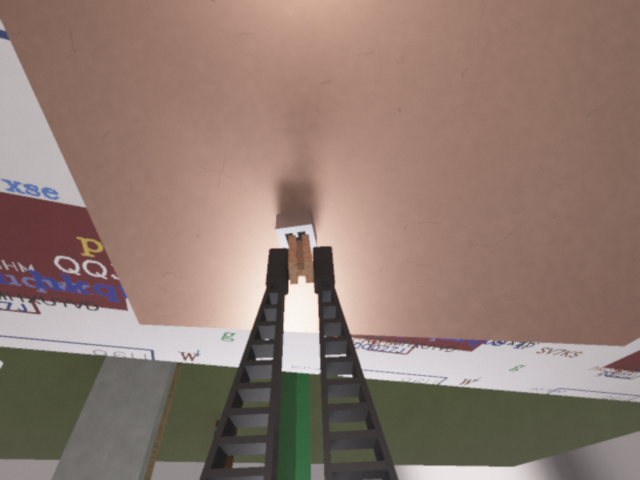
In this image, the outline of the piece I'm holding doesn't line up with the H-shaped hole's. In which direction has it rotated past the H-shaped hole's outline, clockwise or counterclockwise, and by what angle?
Clockwise, 8°.
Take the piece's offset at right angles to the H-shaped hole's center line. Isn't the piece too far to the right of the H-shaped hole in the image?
Yes
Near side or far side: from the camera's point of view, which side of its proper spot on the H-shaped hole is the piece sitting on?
Near side
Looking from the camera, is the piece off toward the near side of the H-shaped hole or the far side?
Near side
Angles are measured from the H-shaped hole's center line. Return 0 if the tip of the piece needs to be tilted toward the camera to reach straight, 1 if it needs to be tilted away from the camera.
0
